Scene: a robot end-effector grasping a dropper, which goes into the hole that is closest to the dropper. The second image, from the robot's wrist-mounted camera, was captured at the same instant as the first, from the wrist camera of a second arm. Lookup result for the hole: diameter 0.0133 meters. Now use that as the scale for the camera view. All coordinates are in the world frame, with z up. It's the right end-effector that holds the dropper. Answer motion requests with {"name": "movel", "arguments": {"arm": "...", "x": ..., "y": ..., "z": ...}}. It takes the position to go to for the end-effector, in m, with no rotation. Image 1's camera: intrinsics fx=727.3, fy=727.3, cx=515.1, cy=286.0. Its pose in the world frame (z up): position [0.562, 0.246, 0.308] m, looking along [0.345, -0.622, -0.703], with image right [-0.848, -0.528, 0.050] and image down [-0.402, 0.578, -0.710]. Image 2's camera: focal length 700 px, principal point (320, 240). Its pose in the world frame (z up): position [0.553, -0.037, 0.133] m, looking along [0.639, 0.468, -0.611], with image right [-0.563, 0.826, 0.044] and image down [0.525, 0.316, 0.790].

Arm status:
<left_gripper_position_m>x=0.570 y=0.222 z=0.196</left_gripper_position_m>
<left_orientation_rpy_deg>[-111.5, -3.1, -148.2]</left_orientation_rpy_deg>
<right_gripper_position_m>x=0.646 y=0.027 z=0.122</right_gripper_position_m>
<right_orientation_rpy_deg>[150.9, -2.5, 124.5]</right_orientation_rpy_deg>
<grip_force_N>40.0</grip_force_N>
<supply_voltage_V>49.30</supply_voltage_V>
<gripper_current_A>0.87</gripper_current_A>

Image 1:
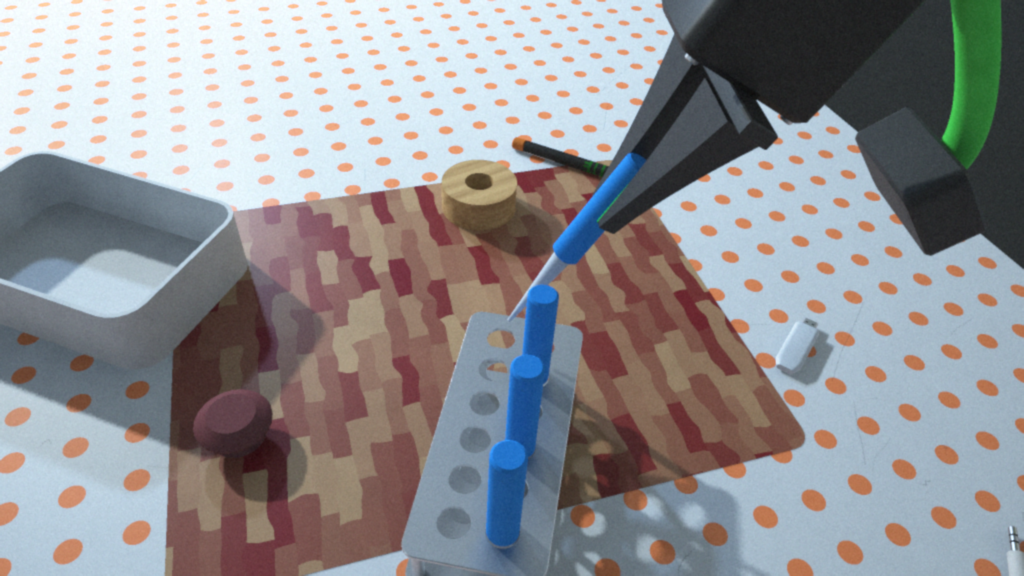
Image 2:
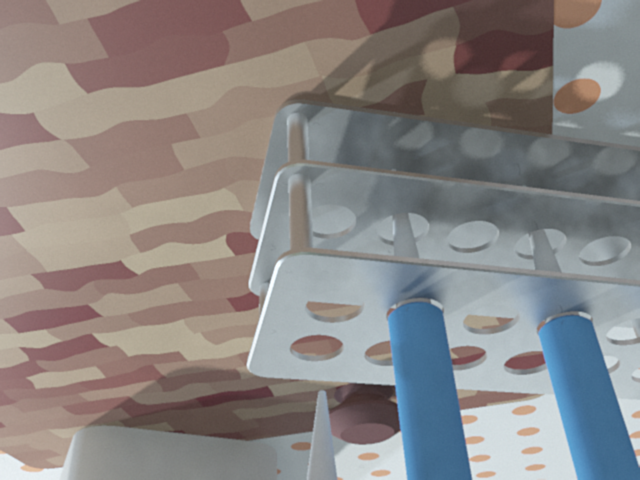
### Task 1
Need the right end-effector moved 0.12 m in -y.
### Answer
{"name": "movel", "arguments": {"arm": "right", "x": 0.646, "y": -0.093, "z": 0.122}}
